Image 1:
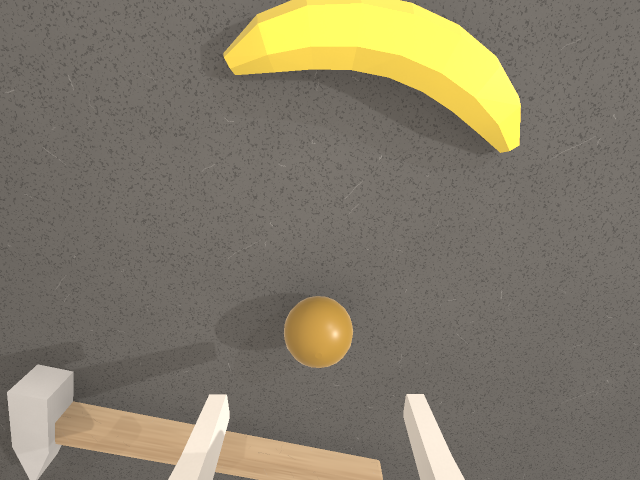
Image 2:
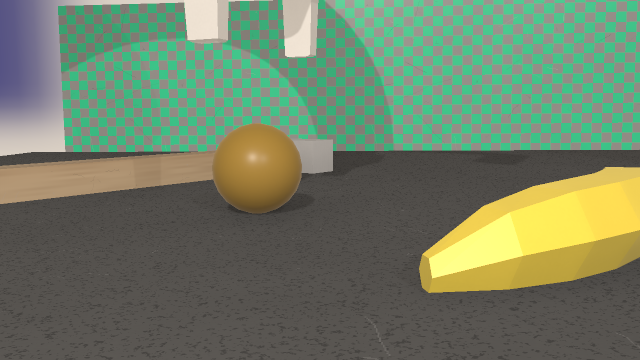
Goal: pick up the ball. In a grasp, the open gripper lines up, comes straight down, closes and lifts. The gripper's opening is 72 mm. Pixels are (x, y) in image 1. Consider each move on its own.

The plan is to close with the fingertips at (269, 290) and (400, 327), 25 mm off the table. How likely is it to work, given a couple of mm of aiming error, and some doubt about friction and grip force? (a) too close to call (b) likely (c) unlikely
c

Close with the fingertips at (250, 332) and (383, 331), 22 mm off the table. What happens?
It's held firmly, and lifts cleanly.

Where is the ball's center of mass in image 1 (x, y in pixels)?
(318, 331)
